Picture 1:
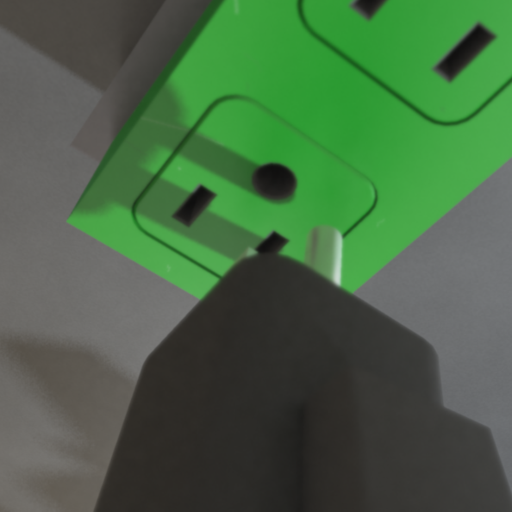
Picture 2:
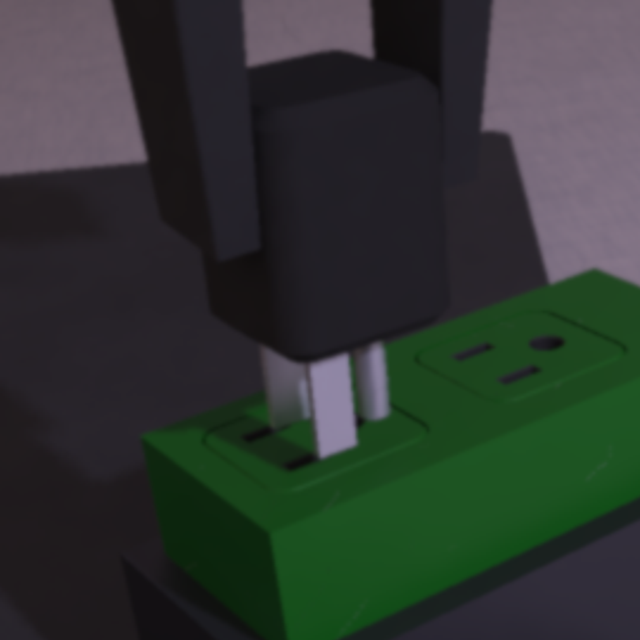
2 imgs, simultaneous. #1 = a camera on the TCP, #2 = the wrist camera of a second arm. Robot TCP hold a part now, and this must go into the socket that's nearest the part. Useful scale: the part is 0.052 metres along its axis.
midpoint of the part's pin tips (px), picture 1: [298, 262]
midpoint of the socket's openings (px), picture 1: [250, 207]
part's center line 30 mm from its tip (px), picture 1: [276, 447]
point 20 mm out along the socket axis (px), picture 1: [225, 309]
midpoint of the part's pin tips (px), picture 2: [342, 427]
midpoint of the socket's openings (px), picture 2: [314, 434]
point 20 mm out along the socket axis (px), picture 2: [297, 315]
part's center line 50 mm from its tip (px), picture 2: [308, 93]
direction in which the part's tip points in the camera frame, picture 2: [0.05, 0.87, 0.50]
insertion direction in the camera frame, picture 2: [0.07, 0.85, 0.52]
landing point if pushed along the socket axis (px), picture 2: [345, 454]
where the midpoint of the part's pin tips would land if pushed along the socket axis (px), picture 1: [301, 240]
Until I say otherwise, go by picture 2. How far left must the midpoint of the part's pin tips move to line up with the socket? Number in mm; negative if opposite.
4.3
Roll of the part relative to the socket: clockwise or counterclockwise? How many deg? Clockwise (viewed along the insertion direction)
0°
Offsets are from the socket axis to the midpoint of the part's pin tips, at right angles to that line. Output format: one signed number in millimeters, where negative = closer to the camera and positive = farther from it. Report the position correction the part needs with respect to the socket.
8.1
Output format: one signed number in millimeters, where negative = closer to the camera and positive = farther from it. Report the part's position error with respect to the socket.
-8.1
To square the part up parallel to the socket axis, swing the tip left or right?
right
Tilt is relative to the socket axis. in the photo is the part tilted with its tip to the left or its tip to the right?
left
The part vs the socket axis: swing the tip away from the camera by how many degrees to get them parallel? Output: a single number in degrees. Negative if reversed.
1
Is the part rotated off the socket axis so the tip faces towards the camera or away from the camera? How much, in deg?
towards, 1°
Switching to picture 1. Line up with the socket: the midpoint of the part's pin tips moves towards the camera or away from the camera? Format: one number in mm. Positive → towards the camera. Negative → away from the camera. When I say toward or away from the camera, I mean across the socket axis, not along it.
4.2
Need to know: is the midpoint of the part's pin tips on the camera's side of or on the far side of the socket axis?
far side
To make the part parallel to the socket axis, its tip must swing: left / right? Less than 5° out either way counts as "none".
none
